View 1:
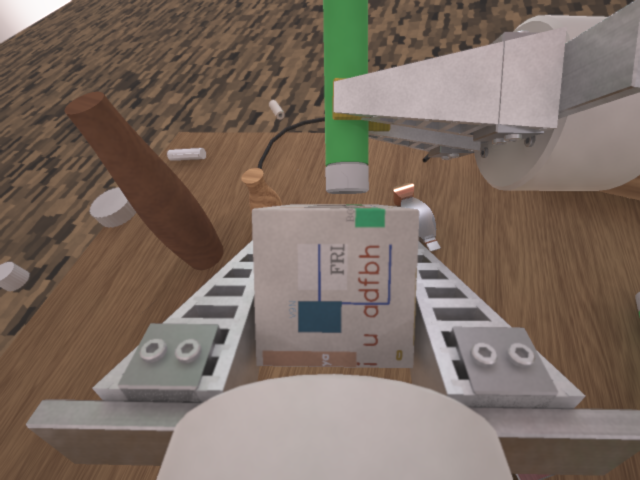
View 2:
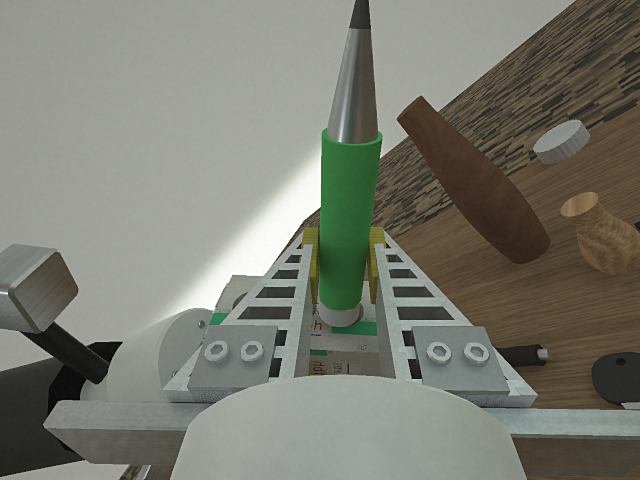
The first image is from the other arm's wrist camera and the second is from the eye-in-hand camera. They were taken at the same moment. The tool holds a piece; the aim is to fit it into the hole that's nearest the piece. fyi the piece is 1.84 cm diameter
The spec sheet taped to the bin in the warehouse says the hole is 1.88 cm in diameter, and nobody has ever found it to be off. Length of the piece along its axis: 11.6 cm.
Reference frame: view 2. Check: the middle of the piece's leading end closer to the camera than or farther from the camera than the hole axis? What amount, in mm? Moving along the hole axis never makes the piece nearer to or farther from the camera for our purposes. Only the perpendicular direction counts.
closer, 5.8 mm
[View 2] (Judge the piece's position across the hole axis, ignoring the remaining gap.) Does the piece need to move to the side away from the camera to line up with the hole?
Yes
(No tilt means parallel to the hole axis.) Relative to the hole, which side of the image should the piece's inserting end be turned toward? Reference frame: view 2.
Right
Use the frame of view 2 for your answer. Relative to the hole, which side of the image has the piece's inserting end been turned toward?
Left
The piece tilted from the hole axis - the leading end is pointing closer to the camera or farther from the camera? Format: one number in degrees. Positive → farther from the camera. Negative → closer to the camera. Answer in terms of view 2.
-1
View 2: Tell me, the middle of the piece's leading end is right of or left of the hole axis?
left
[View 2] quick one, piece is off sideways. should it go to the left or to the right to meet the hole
to the right
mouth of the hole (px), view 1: (333, 205)
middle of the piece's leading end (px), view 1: (347, 192)
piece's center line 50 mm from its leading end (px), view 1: (346, 71)
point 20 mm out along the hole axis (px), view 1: (333, 158)
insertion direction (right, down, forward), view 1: [0.00, 0.99, 0.14]
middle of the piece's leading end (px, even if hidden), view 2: (338, 312)
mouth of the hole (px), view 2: (343, 310)
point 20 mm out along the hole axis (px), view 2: (343, 279)
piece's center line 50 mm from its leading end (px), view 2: (345, 218)
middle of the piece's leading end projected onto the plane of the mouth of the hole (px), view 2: (339, 319)
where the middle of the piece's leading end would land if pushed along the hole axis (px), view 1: (347, 205)
